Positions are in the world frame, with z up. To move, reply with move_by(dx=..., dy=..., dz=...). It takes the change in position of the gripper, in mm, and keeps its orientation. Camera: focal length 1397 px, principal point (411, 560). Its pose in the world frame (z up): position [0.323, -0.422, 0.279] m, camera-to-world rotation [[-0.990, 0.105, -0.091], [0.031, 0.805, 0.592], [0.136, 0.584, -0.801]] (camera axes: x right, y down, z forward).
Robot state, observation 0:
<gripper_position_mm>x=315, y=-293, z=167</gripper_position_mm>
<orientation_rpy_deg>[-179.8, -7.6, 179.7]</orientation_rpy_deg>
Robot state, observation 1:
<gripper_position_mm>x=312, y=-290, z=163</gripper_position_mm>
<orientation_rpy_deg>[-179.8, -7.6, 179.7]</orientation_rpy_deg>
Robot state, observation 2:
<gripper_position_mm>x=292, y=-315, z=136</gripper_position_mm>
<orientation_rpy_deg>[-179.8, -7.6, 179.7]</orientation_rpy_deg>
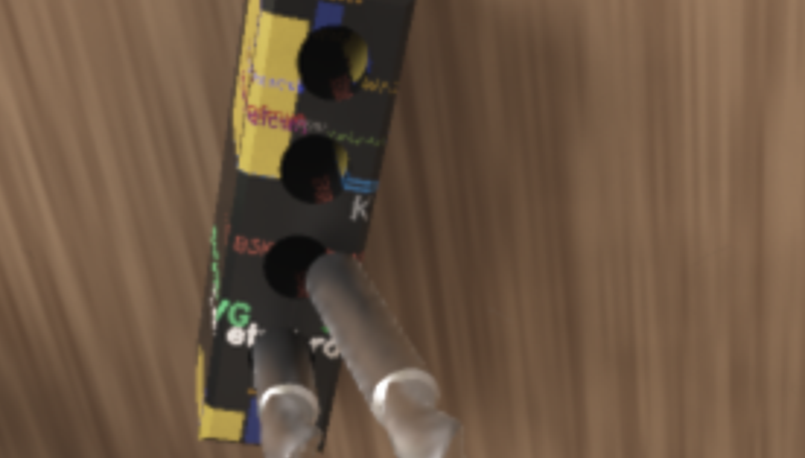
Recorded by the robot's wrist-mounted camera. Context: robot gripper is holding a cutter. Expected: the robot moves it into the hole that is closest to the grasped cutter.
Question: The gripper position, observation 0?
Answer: x=315, y=-293, z=167
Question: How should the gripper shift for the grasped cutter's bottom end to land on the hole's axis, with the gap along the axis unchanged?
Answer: move_by(dx=6, dy=0, dz=0)
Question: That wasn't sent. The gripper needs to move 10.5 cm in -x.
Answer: move_by(dx=-105, dy=0, dz=0)
